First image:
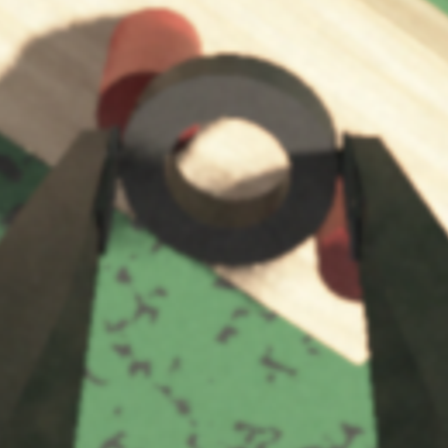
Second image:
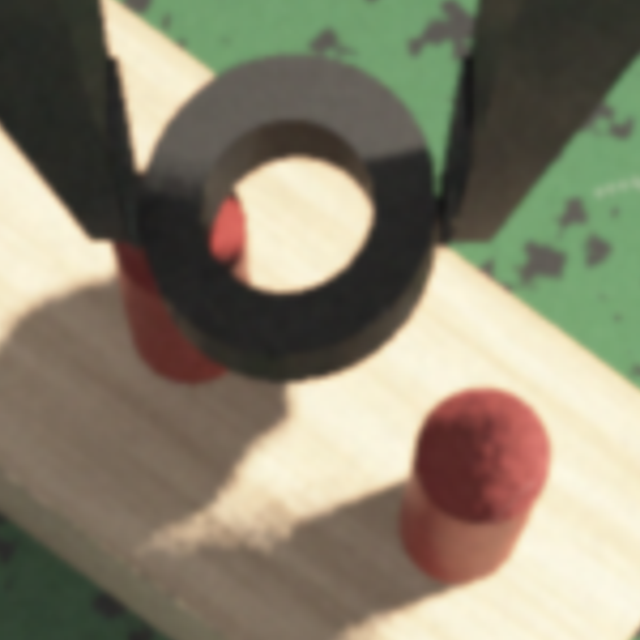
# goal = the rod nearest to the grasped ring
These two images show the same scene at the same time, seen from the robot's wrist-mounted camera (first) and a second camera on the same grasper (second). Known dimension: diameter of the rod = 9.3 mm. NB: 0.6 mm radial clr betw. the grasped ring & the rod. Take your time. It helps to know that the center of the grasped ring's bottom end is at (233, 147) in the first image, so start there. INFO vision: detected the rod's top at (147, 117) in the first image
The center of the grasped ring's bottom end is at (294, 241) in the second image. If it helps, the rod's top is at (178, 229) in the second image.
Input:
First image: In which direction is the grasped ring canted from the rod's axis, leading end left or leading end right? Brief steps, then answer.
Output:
Leading end at (233, 147)
10 mm back along its center line: (220, 206)
If it were straight, that would be at (232, 206)
The difference has a component of 12.3 px left
At about 12.33 px/mm, that's 12.3 / 12.33 = 1.0 mm
Its back end leans asin(1.0 / 10) = 6° that way, so its leading end points right
=> Right
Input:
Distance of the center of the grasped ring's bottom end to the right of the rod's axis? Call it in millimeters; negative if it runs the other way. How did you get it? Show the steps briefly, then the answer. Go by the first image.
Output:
Leading end at (233, 147), rod at (147, 117)
Gap along the axis ≈ 1.9 mm
Pushed straight on, it lands at (233, 136)
Its miss has a component of 87.3 px right
Scale that way ≈ 11.23 px/mm
Offset = 87.3 / 11.23 = 7.8 mm
=> 7.8
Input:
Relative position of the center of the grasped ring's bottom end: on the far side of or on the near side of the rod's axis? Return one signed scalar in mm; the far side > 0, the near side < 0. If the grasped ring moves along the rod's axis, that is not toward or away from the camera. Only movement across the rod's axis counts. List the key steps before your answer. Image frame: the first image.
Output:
The first image: leading end at (233, 147), rod at (147, 117)
The second image: leading end at (294, 241), rod at (178, 229)
Let g be the gap along the axis, d the offset away from the first image's camera, and s the offset to the right in the first image
s ≈ 7.8 mm
In the first image it looks 1.6 mm out along the axis: 0.47 g + 0.88 d - 0.06 s = 1.6
In the second image it looks -1.7 mm out along the axis: 0.44 g - 0.88 d - 0.18 s = -1.7
Solving: g = 1.9 mm, d = 1.3 mm
=> 1.3
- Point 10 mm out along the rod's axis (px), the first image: (139, 173)
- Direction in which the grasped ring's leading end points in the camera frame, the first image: [0.15, -0.43, 0.89]
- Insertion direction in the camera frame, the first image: [0.05, -0.43, 0.90]
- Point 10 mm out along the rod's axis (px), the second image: (166, 148)
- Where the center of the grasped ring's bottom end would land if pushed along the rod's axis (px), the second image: (294, 255)
